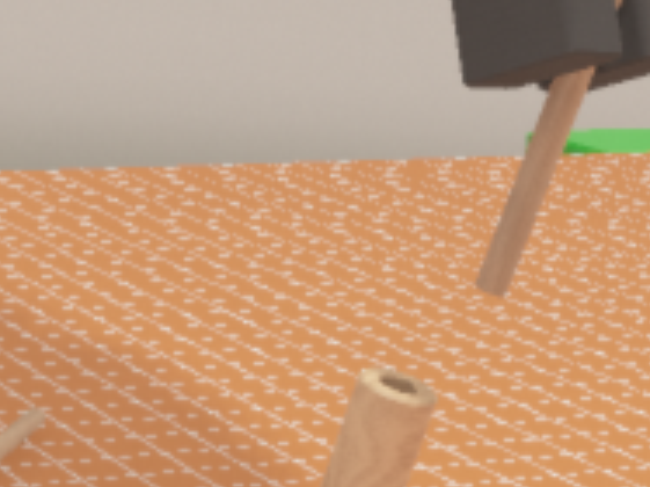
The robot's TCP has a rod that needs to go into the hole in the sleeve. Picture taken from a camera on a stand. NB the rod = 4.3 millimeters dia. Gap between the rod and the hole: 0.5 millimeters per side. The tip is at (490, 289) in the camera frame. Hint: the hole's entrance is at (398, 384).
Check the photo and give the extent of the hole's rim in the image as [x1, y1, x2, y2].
[379, 375, 417, 393]
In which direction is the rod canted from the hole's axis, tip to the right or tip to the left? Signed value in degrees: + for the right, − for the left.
-1.5
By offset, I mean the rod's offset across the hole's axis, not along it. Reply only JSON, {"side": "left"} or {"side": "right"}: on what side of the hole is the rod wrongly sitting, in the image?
{"side": "right"}
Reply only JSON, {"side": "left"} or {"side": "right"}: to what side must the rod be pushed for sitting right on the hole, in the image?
{"side": "left"}
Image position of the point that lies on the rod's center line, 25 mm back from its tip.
(560, 109)
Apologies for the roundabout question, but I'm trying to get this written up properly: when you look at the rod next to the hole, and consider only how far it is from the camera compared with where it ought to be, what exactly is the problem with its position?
It's too close to the camera
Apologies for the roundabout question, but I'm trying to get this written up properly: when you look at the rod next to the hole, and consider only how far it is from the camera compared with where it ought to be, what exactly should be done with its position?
Move it farther from the camera
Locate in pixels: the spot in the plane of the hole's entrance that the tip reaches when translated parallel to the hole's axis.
(447, 409)
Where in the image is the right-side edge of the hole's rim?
(417, 391)
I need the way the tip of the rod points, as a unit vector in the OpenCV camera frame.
[-0.30, 0.89, 0.35]
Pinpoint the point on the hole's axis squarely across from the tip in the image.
(440, 265)
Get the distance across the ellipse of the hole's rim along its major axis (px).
40 px
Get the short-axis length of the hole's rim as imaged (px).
13 px
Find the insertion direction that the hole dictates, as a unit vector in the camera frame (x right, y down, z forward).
[-0.27, 0.89, 0.36]
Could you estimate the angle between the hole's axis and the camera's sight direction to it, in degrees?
70.8°
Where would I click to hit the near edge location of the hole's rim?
(396, 390)
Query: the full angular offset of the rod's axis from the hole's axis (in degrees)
1.6°
